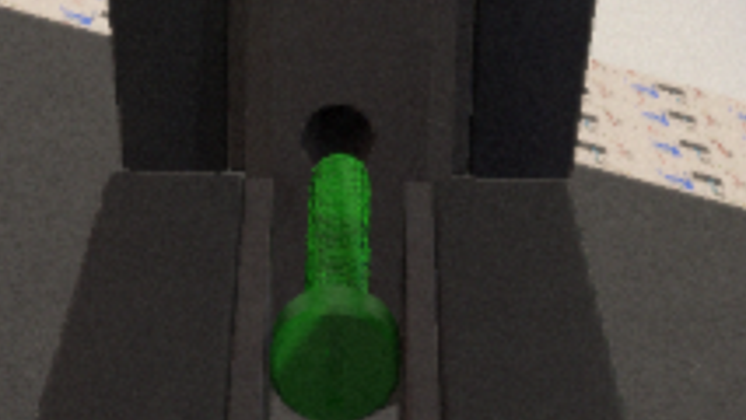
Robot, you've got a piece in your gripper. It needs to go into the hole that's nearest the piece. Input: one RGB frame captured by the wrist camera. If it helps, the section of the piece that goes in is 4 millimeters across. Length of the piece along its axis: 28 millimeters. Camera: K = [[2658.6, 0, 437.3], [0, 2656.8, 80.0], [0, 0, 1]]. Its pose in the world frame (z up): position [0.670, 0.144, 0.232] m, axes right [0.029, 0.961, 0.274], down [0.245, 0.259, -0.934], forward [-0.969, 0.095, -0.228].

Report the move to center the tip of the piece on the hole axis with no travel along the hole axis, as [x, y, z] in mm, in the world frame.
[0.0, -0.3, 0.2]
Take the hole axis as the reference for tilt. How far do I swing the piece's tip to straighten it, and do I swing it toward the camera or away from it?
6°, away from the camera
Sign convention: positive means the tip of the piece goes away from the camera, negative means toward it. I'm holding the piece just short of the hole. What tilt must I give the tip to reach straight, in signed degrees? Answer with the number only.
6
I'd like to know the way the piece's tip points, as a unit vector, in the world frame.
[-0.99, -0.02, 0.10]
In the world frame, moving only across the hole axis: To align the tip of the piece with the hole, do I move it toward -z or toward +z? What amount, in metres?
0.0002 m +z
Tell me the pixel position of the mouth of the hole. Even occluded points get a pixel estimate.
(337, 139)
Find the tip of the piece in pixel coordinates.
(339, 180)
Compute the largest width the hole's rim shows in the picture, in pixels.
71
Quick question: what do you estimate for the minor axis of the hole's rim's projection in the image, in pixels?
68
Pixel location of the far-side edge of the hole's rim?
(336, 173)
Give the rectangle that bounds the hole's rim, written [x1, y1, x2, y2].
[302, 105, 372, 173]
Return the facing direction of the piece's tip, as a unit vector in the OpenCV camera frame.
[-0.02, -0.34, 0.94]
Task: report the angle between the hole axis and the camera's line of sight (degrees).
15
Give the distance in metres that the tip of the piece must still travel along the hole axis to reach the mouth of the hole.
0.0096 m
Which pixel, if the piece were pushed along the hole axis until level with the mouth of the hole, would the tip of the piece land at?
(340, 142)
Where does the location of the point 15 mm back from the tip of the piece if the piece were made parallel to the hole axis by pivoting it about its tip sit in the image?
(338, 248)
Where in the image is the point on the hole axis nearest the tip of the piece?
(336, 177)
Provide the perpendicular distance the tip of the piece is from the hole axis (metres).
0.0003
